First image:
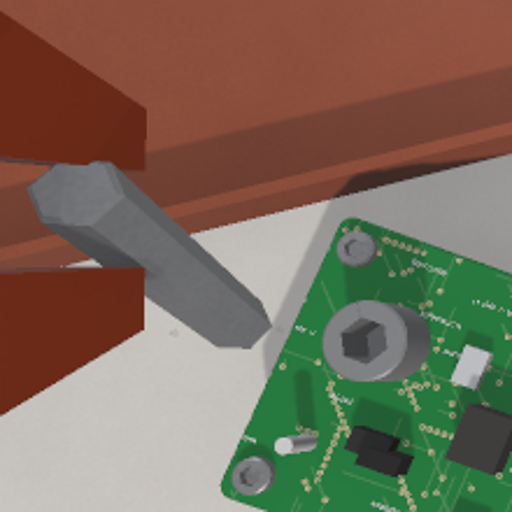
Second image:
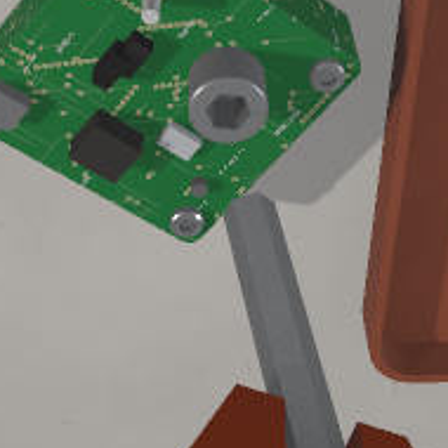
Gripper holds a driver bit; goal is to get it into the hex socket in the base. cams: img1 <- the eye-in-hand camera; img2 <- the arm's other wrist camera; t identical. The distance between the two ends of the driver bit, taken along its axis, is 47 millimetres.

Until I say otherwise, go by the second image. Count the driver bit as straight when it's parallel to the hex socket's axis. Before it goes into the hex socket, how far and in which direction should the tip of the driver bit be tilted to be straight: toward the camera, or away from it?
15° away from the camera
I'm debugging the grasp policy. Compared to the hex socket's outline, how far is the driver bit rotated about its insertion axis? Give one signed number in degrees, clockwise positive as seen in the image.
-19°
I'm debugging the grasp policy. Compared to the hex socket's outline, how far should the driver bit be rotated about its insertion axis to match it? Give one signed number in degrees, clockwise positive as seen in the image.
19°
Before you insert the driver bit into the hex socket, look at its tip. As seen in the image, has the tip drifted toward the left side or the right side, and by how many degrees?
The left side, 9 degrees
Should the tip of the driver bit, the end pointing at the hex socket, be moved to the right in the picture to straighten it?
Yes
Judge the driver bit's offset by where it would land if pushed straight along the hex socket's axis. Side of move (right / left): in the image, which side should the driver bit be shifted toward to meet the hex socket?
Left
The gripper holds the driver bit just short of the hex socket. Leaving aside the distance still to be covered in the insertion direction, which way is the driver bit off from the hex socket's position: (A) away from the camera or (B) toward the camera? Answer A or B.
B
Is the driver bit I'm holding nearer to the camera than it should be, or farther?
It's nearer than it should be.
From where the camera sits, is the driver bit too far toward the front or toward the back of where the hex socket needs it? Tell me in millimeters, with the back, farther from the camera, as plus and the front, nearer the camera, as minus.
-2.9 mm
